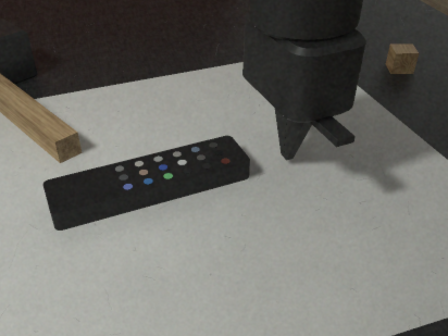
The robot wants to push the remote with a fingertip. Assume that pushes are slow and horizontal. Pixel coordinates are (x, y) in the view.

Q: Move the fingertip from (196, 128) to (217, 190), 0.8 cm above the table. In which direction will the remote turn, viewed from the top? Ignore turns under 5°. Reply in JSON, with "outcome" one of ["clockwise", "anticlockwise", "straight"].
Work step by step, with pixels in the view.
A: In the view, it goes mostly down.
The center of mass is at (149, 179).
The push's line passes right of the center of mass.
Pushing down, right of the center of mass, turns it clockwise.
Answer: {"outcome": "clockwise"}
